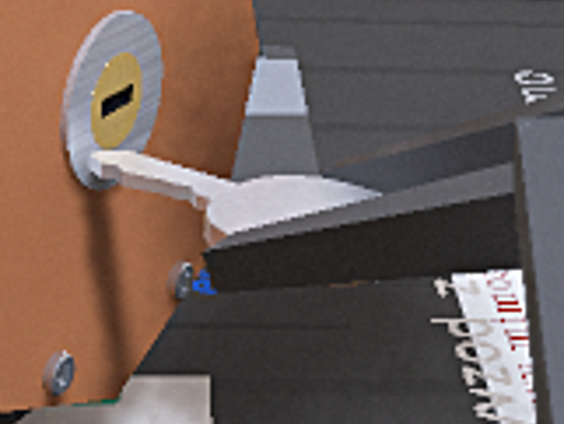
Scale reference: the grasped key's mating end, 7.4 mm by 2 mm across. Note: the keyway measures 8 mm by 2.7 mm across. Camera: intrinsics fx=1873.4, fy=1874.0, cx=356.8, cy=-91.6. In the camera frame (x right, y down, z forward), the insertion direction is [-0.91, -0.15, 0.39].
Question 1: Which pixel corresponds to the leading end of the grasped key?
[94, 159]
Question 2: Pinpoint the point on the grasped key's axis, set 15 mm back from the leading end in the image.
[188, 188]
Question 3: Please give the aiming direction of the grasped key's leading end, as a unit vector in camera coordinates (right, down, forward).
[-0.88, -0.19, 0.44]
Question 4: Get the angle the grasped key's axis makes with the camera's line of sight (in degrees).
58
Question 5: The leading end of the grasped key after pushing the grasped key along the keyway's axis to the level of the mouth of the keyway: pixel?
[92, 159]
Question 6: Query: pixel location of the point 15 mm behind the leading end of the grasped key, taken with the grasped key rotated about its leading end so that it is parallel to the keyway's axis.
[192, 182]
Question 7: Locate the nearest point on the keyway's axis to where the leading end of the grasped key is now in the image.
[118, 101]
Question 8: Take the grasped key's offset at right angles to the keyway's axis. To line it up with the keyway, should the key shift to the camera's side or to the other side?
the other side
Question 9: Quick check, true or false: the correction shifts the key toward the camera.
False
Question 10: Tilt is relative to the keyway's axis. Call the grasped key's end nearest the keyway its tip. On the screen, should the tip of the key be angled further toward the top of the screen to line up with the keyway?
No
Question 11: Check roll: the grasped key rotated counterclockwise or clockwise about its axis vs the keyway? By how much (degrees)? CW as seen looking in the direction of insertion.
Unclear from this view: somewhere between 18° clockwise and 11° counterclockwise. I'd look again from closer, or from another side.
